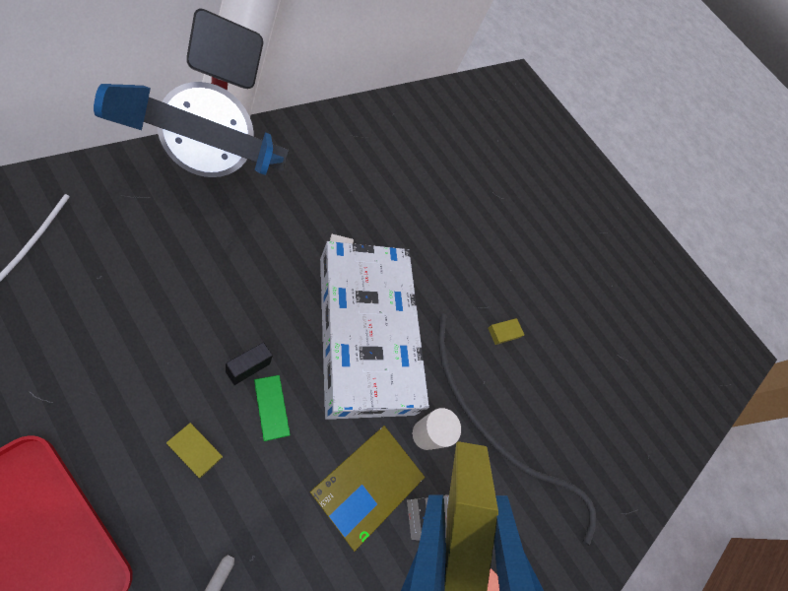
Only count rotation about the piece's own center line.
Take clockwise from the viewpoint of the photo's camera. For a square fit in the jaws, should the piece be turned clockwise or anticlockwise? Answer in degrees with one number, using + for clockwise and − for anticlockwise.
-10
